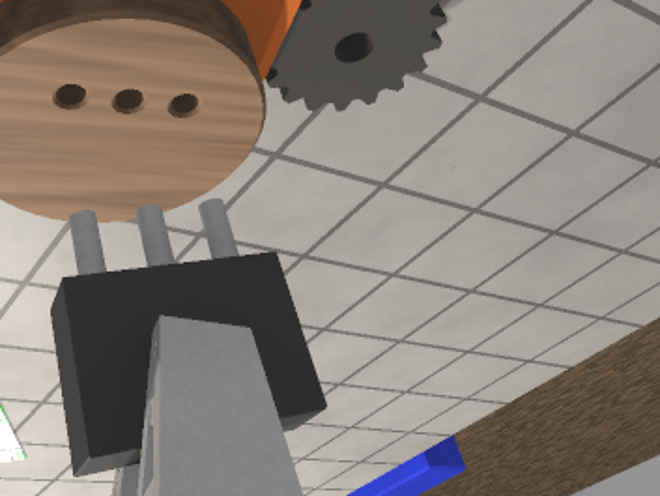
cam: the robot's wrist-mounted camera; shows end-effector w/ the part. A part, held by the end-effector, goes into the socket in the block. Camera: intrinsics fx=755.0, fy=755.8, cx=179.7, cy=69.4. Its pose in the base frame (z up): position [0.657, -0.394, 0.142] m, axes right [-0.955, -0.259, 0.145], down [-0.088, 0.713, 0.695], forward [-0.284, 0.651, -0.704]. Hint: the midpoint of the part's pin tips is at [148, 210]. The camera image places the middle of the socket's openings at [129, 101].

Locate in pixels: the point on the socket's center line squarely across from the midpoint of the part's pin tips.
[144, 214]

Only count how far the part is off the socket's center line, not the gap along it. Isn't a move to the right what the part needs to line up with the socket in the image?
No

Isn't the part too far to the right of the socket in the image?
Yes

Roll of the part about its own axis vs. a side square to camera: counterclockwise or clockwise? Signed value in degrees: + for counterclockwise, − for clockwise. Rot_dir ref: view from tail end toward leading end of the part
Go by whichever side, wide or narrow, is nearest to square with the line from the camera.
-20

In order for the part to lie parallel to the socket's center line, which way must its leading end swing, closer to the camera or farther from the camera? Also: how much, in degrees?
Farther, 10°

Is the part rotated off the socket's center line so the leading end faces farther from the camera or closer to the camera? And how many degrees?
Closer, 10°

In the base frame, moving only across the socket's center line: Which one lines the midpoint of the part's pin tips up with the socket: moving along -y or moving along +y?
+y

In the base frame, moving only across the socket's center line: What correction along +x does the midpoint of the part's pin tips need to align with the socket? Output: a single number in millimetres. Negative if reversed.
0

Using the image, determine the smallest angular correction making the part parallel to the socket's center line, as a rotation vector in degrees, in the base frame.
[8, 8, 0]

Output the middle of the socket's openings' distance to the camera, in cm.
15.5 cm

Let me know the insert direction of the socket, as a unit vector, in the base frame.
[0.00, 0.00, -1.00]

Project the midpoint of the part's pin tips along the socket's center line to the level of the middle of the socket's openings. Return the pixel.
[132, 96]

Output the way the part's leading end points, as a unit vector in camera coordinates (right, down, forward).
[-0.23, -0.79, 0.56]

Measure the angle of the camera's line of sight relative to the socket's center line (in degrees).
47°

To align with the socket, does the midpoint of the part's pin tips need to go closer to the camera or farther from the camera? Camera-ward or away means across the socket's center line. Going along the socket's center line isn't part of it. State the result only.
Farther

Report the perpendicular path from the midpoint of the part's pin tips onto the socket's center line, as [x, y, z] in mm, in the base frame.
[0.3, 1.4, 0.0]

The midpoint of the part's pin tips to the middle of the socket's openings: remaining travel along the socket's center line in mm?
28 mm
